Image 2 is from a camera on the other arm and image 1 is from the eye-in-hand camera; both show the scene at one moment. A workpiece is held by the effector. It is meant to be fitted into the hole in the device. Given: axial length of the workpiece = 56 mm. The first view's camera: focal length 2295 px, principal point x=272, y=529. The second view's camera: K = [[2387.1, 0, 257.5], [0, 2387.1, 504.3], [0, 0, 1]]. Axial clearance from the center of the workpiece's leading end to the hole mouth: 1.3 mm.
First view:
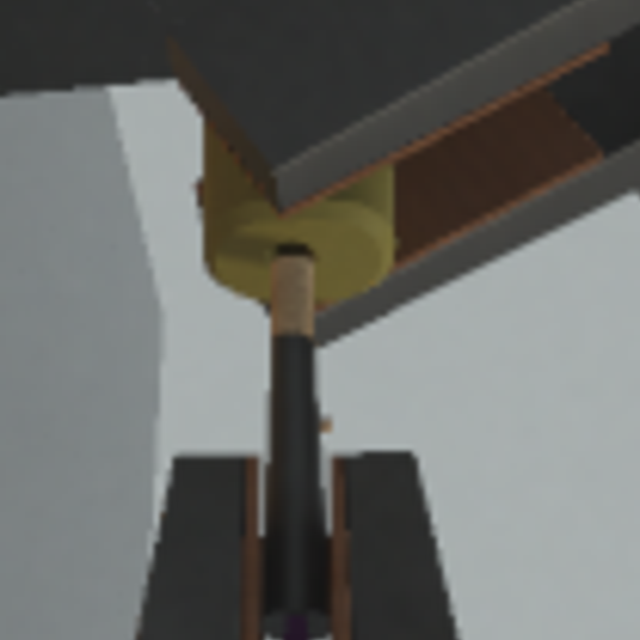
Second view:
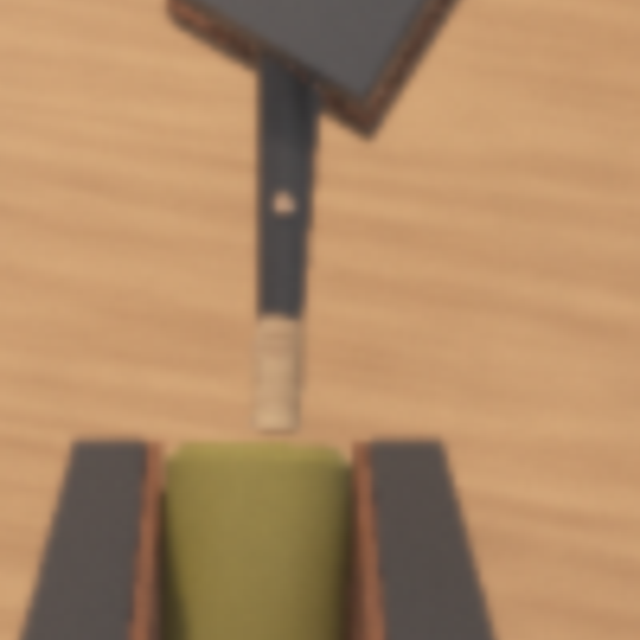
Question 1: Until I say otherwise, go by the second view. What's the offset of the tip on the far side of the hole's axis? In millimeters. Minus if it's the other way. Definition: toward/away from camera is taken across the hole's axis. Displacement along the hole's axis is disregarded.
0.0
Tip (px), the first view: x=291, y=267
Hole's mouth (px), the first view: x=291, y=257
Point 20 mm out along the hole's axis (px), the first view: x=294, y=451
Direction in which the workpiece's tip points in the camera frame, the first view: [-0.01, -0.85, 0.53]
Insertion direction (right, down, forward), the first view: [0.00, -0.85, 0.53]
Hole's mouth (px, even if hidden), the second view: x=272, y=447
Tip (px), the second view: x=275, y=430
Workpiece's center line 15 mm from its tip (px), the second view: x=284, y=228
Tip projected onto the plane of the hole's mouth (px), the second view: x=274, y=447
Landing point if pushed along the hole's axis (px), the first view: x=291, y=256
